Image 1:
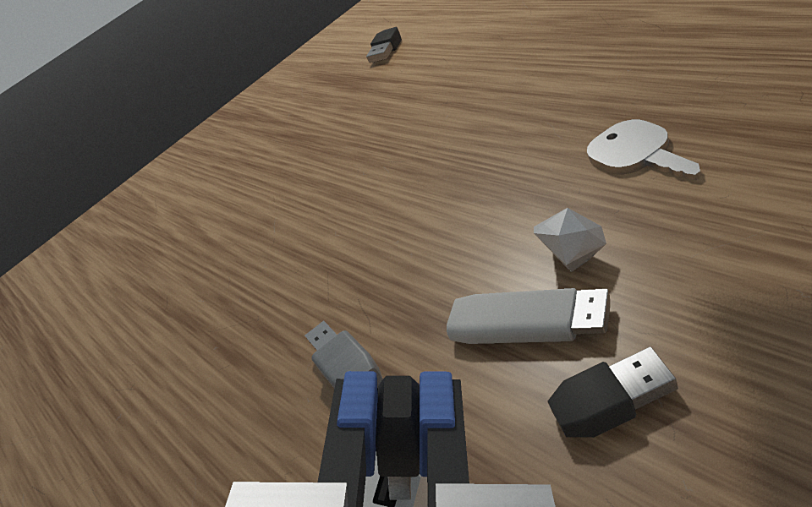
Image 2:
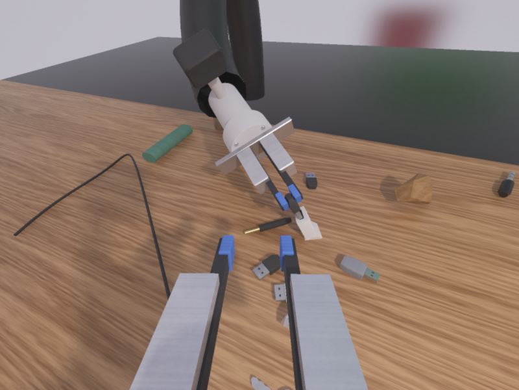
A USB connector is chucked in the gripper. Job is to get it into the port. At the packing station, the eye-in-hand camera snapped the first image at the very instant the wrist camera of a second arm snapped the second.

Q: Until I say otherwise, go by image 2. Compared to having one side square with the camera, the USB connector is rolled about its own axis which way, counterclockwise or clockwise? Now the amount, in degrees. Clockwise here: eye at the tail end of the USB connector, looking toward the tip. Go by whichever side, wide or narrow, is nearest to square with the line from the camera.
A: counterclockwise, 5°

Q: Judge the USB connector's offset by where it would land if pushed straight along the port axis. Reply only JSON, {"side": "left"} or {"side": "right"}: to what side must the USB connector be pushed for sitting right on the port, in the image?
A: {"side": "right"}

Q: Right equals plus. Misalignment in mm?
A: -2 mm

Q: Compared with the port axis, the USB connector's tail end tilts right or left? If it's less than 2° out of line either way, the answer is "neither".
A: neither

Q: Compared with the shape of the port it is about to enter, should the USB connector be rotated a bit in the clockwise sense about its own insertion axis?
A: Yes

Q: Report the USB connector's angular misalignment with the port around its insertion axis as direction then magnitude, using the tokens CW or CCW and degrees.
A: CCW 13

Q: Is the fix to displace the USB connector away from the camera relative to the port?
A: Yes

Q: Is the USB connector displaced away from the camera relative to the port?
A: No

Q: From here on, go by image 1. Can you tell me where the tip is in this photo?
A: (400,473)

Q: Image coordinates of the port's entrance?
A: (390,478)

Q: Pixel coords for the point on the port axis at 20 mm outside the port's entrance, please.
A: (387,430)

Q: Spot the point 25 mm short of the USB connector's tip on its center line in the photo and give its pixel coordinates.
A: (398,410)

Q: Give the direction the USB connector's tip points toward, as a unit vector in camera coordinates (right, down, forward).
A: [0.01, 0.70, 0.71]

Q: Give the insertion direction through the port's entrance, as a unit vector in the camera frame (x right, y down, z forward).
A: [0.01, 0.70, 0.71]

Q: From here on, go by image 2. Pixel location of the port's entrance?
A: (300,214)

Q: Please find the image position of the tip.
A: (298,215)

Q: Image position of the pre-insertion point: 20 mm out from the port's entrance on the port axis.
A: (294,202)

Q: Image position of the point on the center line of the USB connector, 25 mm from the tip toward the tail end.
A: (290,199)

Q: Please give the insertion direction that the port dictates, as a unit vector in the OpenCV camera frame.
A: [0.42, 0.64, 0.64]

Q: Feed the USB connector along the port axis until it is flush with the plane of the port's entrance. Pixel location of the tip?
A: (298,216)

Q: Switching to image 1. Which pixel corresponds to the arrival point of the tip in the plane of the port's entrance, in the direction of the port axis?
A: (400,476)
